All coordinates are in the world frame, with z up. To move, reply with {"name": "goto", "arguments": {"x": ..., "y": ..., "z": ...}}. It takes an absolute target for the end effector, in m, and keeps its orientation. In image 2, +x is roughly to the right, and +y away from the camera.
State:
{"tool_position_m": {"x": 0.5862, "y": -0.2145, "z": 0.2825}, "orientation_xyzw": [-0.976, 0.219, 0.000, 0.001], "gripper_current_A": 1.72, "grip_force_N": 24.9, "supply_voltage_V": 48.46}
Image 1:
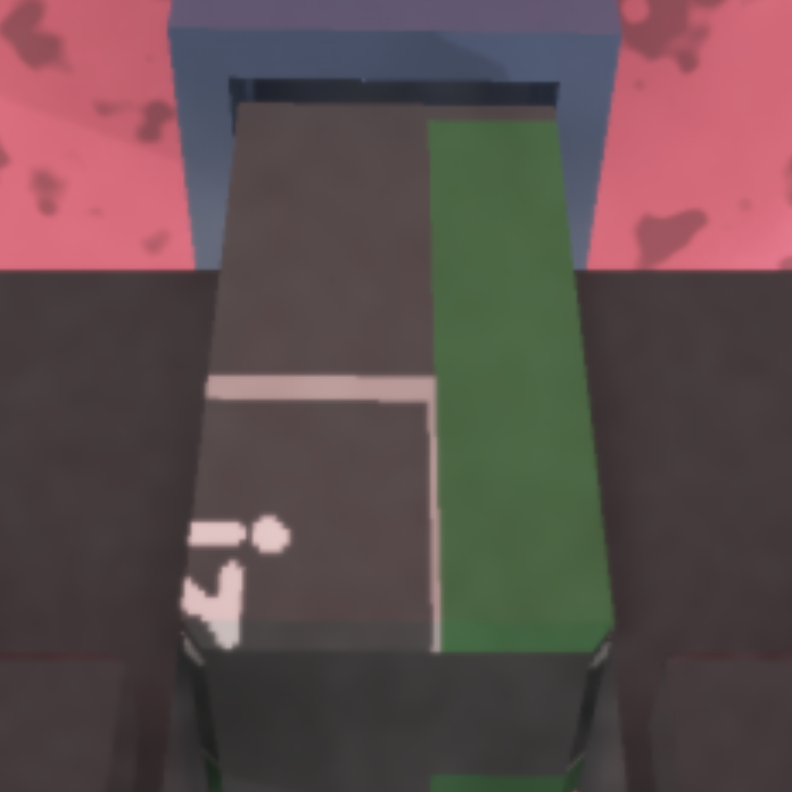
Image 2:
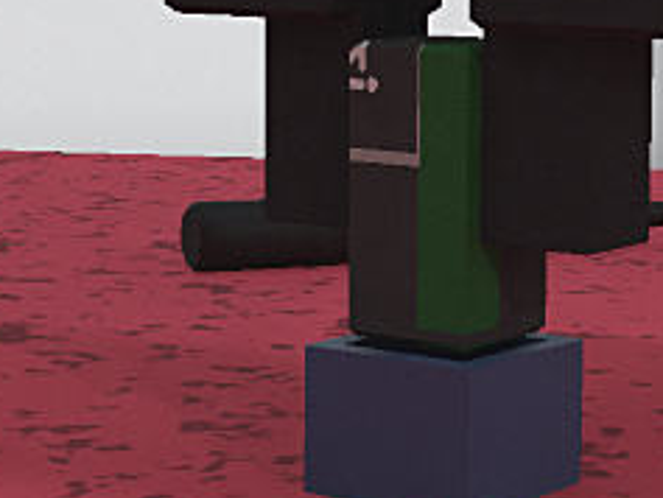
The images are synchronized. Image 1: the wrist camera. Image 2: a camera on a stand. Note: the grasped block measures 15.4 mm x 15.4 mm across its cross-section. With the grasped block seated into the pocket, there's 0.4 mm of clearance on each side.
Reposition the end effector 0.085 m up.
{"name": "goto", "arguments": {"x": 0.5862, "y": -0.2145, "z": 0.3675}}
